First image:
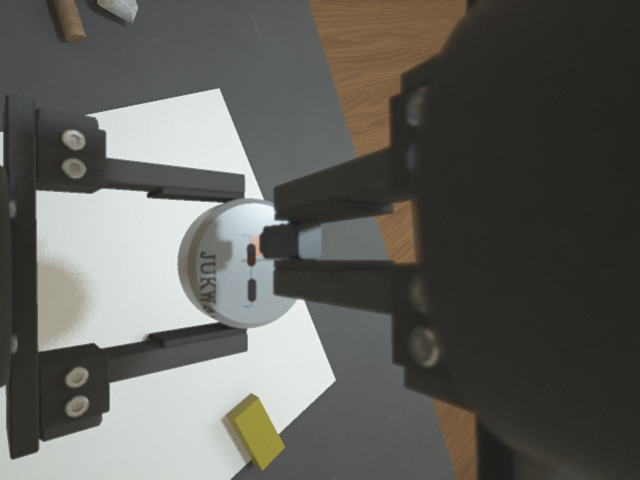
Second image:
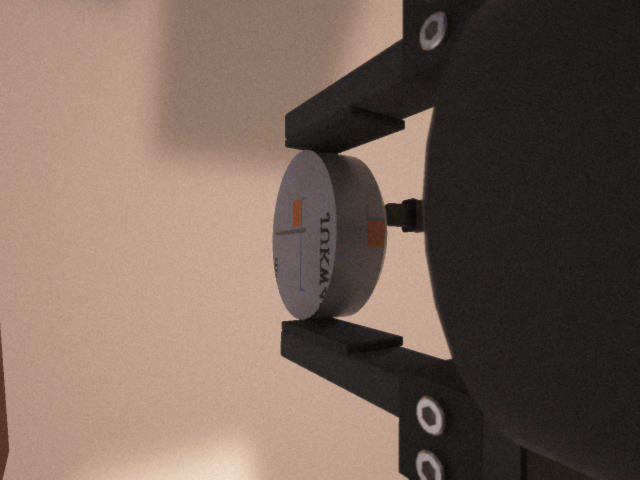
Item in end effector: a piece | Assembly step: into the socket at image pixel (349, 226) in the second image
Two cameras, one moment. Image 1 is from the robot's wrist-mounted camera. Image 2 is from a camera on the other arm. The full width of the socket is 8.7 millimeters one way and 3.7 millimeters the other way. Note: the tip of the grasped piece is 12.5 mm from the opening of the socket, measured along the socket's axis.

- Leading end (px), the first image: (261, 243)
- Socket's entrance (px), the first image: (251, 255)
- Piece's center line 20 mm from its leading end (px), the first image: (290, 241)
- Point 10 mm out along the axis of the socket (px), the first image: (263, 255)
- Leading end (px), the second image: (386, 214)
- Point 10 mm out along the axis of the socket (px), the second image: (376, 227)
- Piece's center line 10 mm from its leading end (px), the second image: (411, 215)
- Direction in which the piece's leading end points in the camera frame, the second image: [-0.90, -0.01, -0.43]
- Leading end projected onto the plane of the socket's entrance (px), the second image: (352, 212)
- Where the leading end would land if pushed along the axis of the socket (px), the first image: (247, 243)

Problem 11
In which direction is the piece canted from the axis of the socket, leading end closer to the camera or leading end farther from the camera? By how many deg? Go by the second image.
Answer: 0°

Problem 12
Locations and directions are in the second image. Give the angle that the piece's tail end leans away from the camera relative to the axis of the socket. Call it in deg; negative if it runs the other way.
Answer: 0

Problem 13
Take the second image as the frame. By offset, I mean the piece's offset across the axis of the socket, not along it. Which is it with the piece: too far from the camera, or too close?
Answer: Too close to the camera, 1 mm.

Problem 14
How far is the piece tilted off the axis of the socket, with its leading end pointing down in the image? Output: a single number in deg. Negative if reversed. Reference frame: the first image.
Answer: 1
